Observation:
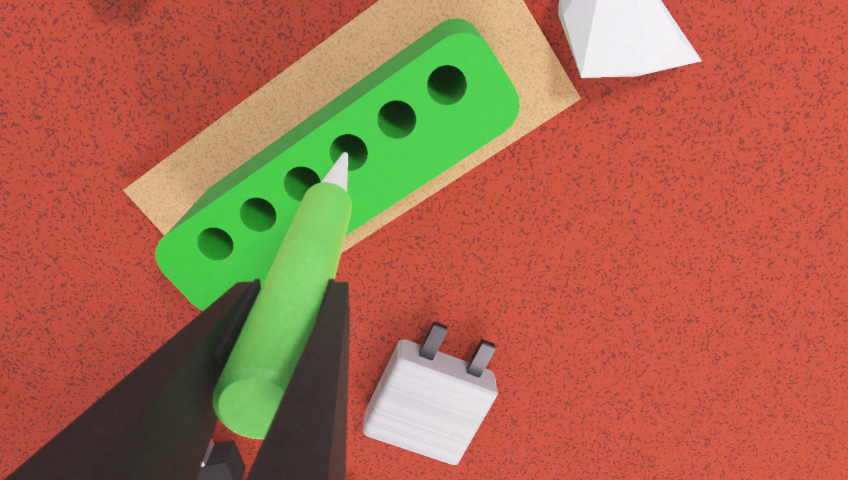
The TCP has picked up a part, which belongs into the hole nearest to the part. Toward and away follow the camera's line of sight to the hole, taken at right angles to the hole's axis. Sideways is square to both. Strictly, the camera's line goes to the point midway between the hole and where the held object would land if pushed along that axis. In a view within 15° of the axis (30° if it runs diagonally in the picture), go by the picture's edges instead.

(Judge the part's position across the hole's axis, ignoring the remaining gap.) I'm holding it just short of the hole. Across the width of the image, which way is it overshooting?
To the left.
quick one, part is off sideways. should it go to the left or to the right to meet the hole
to the right
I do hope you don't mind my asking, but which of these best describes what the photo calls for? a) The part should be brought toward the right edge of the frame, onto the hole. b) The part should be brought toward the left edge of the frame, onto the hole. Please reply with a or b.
a
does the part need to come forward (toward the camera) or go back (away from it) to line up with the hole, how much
back, 1.8 mm
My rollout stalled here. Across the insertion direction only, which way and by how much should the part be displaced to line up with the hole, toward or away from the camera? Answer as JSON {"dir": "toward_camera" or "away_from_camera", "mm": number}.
{"dir": "away_from_camera", "mm": 1.8}
